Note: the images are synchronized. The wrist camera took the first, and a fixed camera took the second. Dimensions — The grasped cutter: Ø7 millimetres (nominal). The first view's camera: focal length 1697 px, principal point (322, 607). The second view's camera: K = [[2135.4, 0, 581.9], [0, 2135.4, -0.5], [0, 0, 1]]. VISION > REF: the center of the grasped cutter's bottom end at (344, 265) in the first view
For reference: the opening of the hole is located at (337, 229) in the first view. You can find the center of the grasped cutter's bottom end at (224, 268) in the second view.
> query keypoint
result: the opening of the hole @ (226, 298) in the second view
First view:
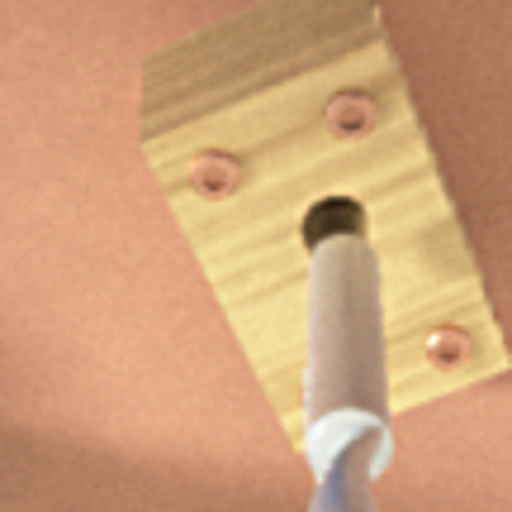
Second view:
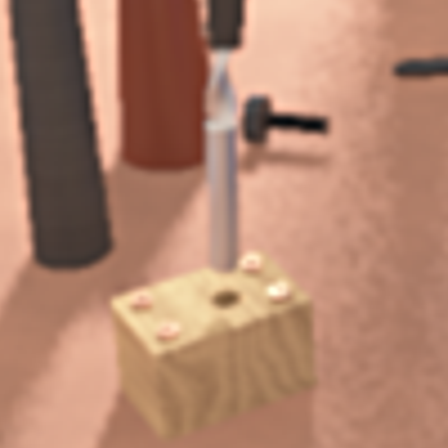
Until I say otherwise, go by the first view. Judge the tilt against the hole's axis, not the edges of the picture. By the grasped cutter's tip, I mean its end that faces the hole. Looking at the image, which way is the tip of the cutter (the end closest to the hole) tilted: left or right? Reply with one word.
right

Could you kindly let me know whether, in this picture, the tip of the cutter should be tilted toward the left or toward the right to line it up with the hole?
The tip should be tilted toward the left.

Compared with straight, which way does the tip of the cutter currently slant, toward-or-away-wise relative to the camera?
Away from the camera

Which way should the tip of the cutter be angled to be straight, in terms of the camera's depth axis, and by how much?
Toward the camera, 4°
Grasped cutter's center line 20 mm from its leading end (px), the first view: (346, 357)
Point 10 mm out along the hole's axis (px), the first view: (345, 274)
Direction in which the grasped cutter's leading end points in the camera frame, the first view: [0.00, -0.57, 0.82]
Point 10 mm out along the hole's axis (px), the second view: (223, 262)
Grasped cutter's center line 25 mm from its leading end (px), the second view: (222, 170)
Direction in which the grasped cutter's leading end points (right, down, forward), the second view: [-0.04, 0.93, 0.35]
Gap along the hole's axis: 8.2 mm
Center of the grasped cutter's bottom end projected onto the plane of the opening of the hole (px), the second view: (227, 298)
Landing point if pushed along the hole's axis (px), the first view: (337, 229)

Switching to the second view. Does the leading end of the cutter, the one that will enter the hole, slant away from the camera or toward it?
toward

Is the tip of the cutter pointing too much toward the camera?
Yes
